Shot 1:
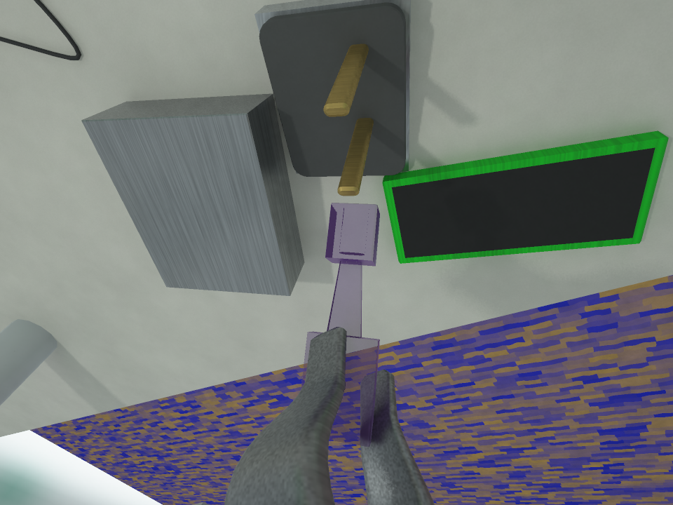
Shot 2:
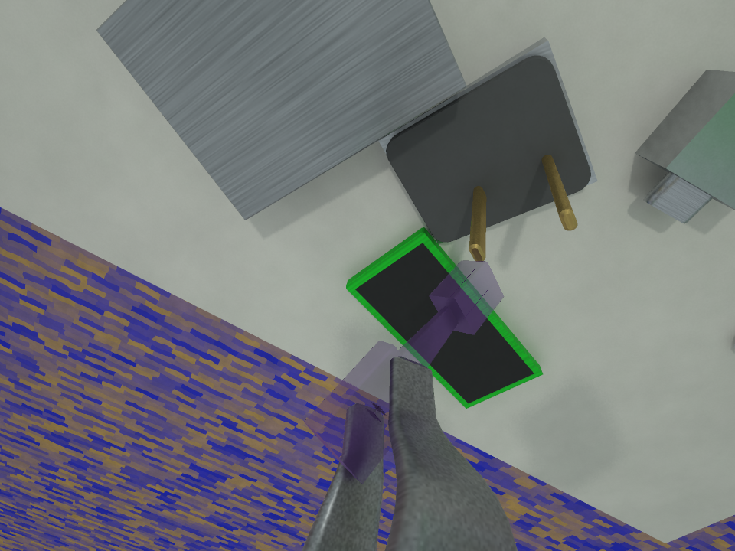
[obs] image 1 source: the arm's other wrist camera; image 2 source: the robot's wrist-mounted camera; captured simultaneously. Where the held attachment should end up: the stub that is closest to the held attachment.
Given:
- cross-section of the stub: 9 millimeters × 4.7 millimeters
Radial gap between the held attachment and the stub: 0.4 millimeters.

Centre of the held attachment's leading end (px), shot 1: [356, 208]
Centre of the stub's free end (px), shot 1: [347, 193]
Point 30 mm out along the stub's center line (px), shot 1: [334, 246]
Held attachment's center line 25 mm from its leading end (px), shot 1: [349, 273]
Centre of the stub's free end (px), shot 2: [477, 254]
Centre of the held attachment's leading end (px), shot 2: [482, 278]
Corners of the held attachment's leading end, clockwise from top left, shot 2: [460, 260], [487, 260], [505, 297], [477, 294]
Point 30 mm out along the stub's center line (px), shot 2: [475, 302]
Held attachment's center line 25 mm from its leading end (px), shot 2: [444, 323]
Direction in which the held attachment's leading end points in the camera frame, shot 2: [0.66, -0.63, 0.41]
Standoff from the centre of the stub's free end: 9.8 mm
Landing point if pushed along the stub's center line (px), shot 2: [482, 264]
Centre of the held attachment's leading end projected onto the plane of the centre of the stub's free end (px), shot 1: [359, 192]

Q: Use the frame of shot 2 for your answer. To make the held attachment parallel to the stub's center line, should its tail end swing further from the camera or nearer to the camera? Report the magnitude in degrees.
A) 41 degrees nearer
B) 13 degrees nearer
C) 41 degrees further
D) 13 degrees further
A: B

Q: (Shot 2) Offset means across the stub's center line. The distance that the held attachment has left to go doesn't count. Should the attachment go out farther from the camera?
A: No

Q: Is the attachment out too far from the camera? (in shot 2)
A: Yes

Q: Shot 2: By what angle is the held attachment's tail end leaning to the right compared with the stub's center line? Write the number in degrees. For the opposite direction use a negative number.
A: -30

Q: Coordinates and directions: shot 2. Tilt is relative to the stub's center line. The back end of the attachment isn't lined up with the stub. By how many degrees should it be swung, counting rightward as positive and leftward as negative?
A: +30°

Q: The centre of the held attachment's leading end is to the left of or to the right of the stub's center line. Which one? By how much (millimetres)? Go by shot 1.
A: 4.6 mm right

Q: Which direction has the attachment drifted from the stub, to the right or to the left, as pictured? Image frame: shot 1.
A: It has drifted to the right.
